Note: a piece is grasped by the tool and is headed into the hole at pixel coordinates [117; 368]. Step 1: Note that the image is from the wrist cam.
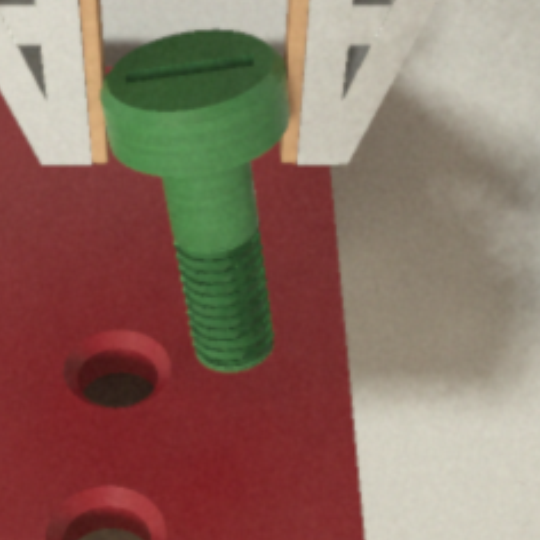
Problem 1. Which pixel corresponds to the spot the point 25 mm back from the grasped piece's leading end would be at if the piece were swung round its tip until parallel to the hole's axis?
(242, 131)
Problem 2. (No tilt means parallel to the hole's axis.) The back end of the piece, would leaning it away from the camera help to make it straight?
No
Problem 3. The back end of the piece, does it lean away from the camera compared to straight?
Yes
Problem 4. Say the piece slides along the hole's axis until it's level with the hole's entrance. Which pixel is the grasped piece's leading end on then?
(232, 408)
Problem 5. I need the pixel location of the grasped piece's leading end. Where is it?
(235, 347)
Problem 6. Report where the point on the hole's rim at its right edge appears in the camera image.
(157, 367)
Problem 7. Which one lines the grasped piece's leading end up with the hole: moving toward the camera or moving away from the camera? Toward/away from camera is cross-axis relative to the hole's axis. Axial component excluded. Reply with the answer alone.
away
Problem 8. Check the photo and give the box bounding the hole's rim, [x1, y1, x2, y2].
[76, 339, 157, 398]
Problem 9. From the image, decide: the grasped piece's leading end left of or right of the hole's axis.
right
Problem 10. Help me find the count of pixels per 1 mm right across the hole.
9.4
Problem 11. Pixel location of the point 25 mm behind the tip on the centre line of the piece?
(197, 114)
